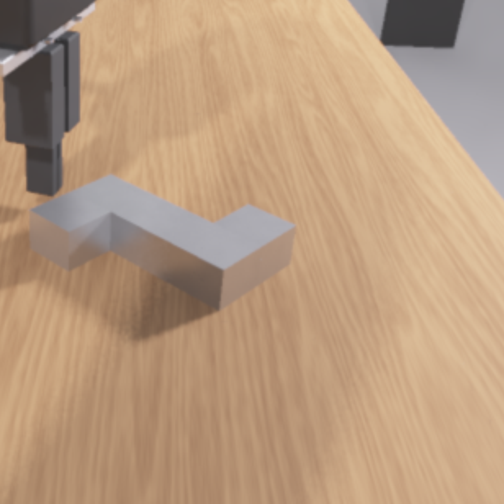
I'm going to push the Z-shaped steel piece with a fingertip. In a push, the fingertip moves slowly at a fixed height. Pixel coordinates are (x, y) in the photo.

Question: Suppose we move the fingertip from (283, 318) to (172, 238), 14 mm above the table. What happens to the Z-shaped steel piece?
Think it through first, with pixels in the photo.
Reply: In the photo, it goes mostly left.
The center of mass is at (160, 237). Projected to the push's height, it's at (161, 229).
The push's line passes through the center of mass.
Pushing left, through the center of mass, slides it with almost no turn.
Answer: It slides along with almost no turn.
